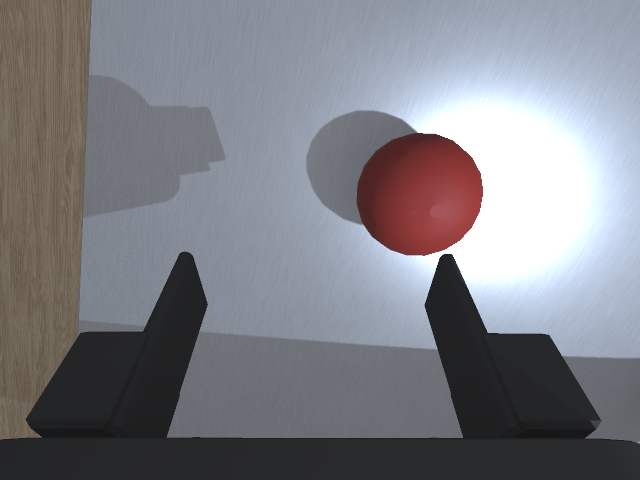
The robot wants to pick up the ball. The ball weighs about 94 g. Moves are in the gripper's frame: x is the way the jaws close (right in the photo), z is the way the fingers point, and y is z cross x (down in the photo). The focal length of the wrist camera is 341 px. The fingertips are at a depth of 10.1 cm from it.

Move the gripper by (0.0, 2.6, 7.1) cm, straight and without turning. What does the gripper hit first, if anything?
The ball

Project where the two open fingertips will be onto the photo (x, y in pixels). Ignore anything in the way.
(249, 212) and (384, 213)

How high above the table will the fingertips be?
5.3 cm

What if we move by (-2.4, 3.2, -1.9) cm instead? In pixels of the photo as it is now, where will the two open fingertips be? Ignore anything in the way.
(128, 394) and (346, 395)

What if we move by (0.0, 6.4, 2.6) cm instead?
(244, 332) and (387, 333)

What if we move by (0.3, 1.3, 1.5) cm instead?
(229, 272) and (420, 274)

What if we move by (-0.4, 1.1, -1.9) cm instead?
(175, 356) and (423, 357)

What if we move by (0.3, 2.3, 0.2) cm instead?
(225, 321) and (421, 322)

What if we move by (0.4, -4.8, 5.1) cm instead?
(223, 61) and (434, 63)

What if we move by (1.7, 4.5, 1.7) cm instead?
(275, 325) and (437, 326)

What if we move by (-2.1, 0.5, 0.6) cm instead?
(144, 277) and (357, 278)
